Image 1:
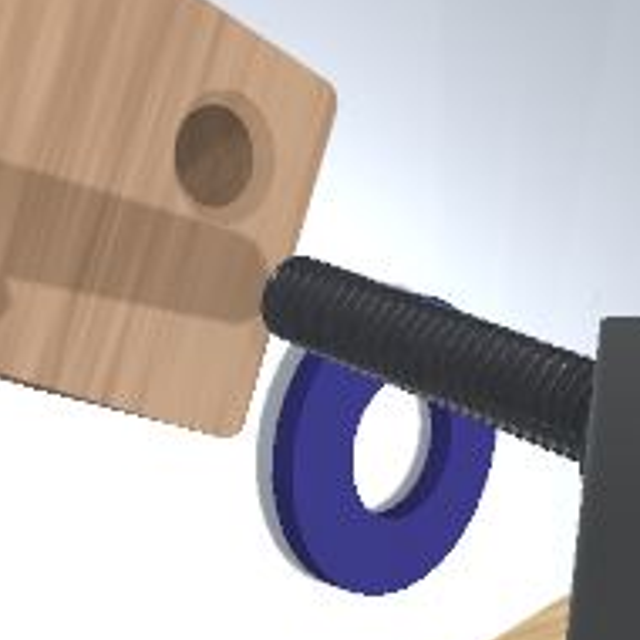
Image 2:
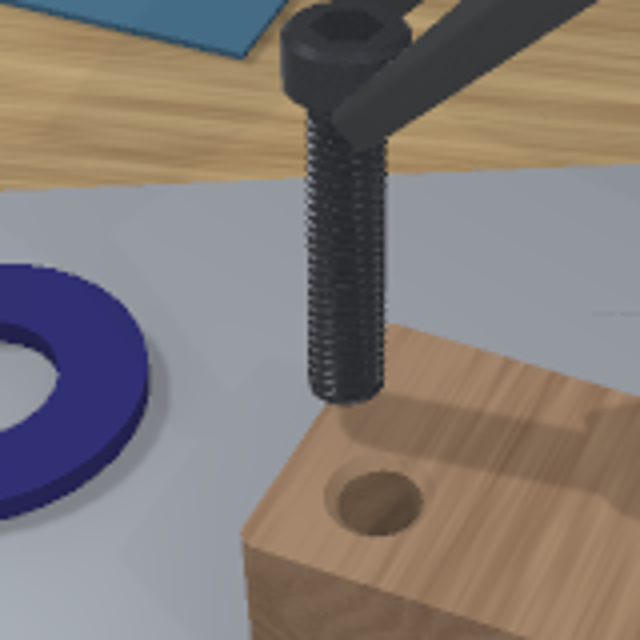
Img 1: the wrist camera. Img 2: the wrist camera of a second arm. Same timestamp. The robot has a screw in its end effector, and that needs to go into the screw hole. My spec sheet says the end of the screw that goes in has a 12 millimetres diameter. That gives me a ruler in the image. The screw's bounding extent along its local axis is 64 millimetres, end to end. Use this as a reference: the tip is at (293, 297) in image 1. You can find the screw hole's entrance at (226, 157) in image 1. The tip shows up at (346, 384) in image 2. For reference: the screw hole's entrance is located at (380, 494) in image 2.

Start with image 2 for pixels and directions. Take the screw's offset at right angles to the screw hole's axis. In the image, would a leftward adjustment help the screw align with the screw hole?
No
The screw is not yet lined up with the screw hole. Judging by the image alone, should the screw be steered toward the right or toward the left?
Toward the right
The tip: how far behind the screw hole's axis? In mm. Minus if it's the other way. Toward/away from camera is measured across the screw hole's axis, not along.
18
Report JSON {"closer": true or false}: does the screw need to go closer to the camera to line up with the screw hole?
{"closer": true}
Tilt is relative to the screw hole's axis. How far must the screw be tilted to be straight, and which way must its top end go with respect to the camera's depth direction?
8 degrees, top end toward the camera
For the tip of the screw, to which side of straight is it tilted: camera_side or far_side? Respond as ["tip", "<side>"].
["tip", "camera_side"]
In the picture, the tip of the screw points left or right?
left
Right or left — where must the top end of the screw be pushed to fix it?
It must be pushed to the left.
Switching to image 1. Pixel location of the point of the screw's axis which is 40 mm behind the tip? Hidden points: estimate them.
(529, 388)
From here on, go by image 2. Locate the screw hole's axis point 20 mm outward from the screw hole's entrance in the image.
(377, 402)
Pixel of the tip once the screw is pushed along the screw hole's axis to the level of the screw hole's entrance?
(347, 409)
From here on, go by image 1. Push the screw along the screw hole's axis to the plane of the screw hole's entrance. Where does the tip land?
(262, 291)
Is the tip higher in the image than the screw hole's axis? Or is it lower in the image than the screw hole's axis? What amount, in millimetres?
lower, 17 mm
